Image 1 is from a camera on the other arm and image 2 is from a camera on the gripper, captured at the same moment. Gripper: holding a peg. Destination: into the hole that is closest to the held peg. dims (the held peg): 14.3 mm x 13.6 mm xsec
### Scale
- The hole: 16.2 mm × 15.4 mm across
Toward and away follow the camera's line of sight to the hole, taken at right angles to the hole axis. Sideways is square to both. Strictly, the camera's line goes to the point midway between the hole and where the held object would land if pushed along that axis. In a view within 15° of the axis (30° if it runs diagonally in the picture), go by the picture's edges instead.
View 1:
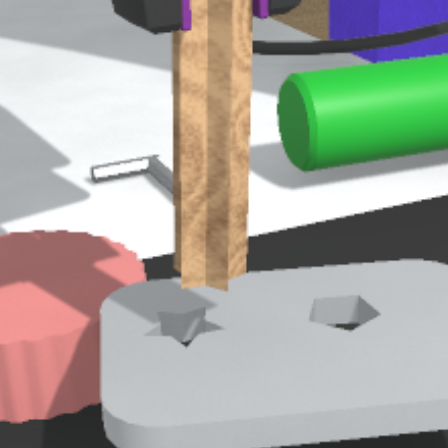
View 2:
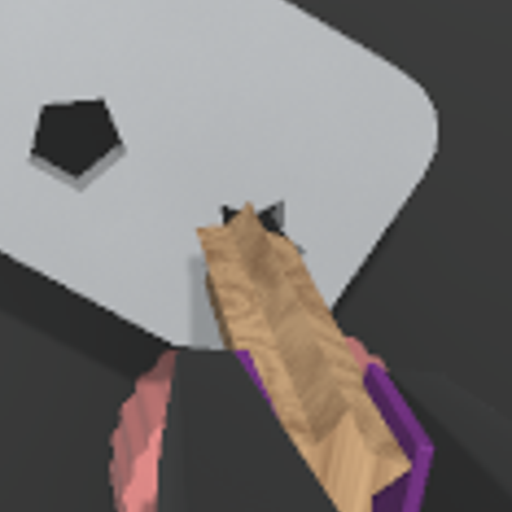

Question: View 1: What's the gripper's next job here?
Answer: Swing the peg's back end 3° left, pivoting on its tip. Turn it 23° clockwise, as seen from its back end. Shift the peg 5.5 mm left. Then push it straight in.
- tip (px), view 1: (208, 276)
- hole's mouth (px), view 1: (183, 325)
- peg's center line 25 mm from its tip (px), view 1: (209, 154)
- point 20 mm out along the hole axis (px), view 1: (177, 234)
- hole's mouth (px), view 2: (254, 243)
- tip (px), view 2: (240, 248)
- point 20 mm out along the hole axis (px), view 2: (282, 292)
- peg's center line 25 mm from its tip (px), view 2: (267, 313)
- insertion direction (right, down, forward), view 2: [-0.03, -0.28, 0.96]
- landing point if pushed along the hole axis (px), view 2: (227, 223)
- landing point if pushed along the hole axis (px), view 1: (211, 324)
